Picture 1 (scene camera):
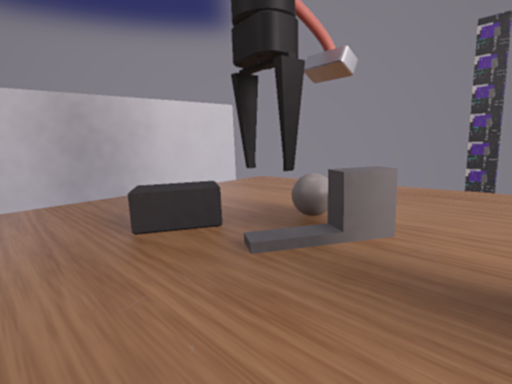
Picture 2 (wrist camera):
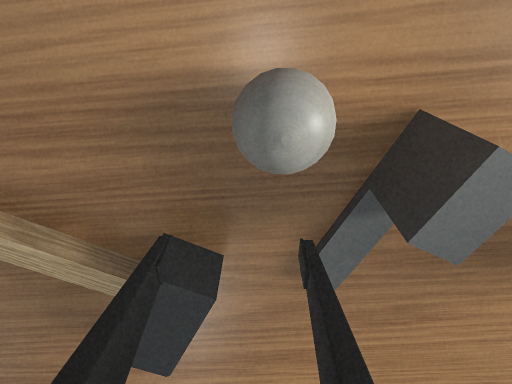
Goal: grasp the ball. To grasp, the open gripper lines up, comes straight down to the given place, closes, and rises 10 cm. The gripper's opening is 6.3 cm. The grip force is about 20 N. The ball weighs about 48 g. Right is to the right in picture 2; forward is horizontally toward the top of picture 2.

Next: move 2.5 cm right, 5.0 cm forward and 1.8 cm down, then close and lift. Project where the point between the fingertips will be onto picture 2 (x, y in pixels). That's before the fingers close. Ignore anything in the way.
(289, 138)

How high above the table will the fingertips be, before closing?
4.4 cm

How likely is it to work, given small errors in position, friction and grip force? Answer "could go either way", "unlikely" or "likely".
unlikely

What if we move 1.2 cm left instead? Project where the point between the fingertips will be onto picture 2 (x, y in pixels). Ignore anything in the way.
(213, 245)

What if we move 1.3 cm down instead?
(238, 229)

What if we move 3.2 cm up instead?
(230, 296)

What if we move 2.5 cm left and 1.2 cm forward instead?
(183, 225)

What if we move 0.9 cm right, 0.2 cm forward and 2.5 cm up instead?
(253, 279)

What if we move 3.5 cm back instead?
(238, 295)

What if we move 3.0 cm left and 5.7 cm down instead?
(199, 190)
